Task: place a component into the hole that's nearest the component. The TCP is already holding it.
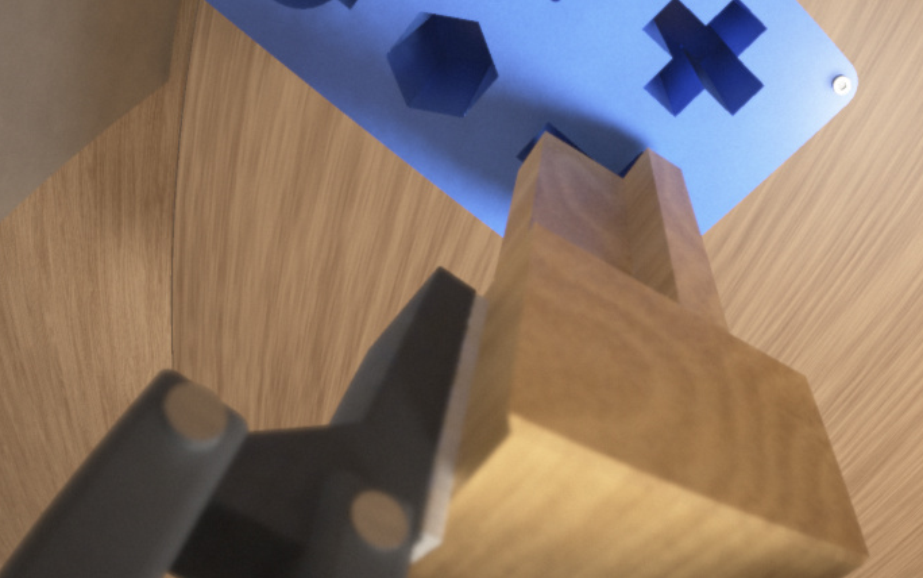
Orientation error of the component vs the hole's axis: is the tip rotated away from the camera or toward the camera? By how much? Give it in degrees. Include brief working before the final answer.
If it were straight, the component would be seen about 25° from end-on
It's seen about 25° from end-on
Its rear end leans 25 - 25 = 0°
Answer: 0°
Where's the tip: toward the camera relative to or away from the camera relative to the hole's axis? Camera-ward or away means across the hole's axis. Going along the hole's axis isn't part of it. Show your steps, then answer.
Tip at (588, 185), hole at (580, 179)
Gap along the axis ≈ 7.7 mm
Pushed straight in, it lands at (588, 172)
Its miss has a component of 7.8 px toward the camera
Scale that way ≈ 3.55 px/mm
Offset = 7.8 / 3.55 = 2.2 mm
Answer: toward
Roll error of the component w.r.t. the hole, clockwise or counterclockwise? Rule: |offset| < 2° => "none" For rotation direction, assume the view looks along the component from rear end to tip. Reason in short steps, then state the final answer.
Across its tip, its midline runs from (531, 151) to (642, 217)
Matched to the hole, that would run from (537, 143) to (635, 224)
So it's rolled about 9° counterclockwise
Answer: counterclockwise
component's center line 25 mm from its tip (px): (588, 236)
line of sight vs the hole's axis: 25°
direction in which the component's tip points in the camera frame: [0.00, -0.48, 0.88]
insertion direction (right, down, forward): [0.00, -0.48, 0.88]
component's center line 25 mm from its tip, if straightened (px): (588, 236)
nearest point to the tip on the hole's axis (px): (580, 193)
